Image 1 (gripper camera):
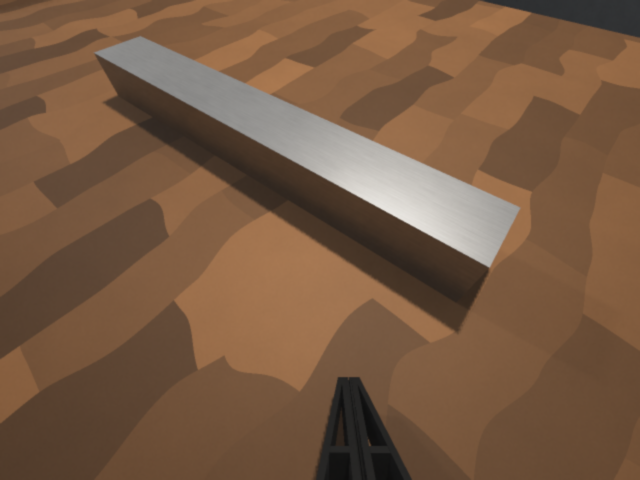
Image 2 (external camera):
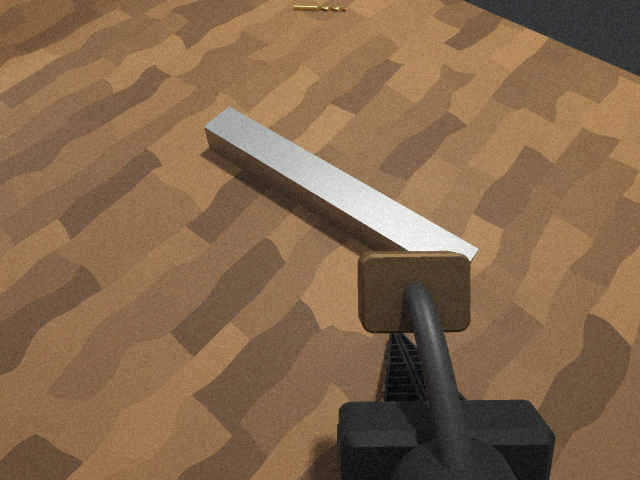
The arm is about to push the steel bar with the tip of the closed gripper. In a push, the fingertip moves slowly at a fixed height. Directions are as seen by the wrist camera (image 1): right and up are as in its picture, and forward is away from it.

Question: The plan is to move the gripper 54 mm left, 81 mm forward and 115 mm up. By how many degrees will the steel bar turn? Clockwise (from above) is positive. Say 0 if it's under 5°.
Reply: 0

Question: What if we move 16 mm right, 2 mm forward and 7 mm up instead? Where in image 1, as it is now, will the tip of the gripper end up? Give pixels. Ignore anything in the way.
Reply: (391, 365)
